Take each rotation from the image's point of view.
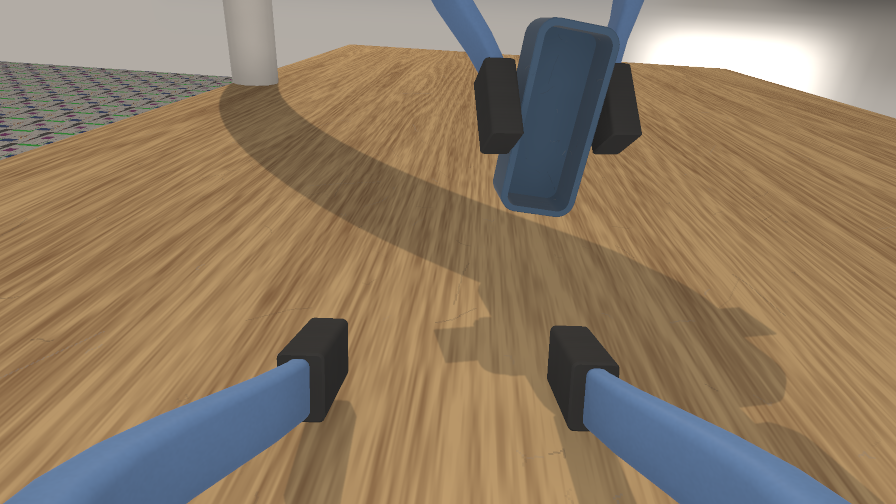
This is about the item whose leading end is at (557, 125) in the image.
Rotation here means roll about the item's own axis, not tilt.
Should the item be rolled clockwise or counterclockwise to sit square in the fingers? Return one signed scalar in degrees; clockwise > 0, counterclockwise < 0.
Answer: -7

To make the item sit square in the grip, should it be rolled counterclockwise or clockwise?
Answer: counterclockwise
